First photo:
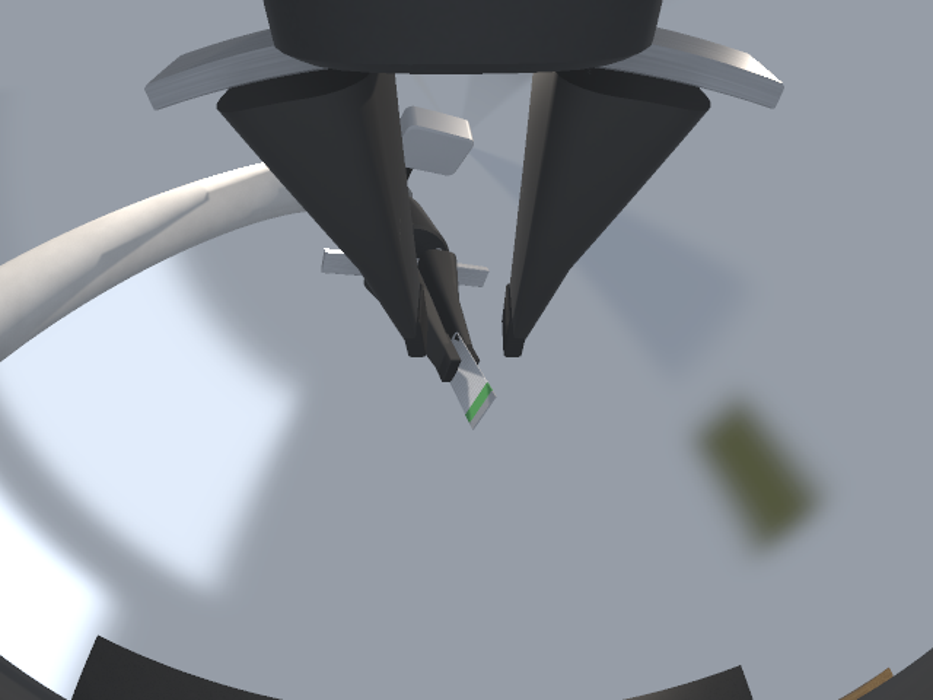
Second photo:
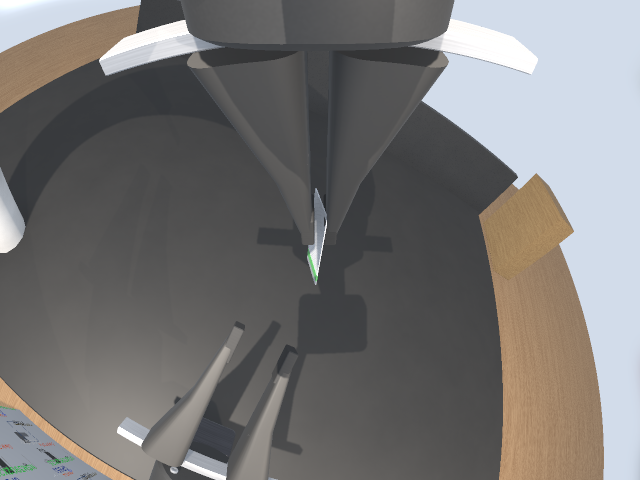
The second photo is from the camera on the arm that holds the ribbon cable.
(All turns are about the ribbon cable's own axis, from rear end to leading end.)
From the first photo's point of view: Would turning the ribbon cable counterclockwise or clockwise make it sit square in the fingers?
Counterclockwise
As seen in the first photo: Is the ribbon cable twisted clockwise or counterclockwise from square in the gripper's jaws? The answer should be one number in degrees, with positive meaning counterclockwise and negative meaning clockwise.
-15
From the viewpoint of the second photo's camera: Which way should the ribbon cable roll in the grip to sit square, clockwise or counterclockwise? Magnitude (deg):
Clockwise, 15°
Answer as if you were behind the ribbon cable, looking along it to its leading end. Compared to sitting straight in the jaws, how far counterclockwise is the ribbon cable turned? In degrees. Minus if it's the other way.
+15
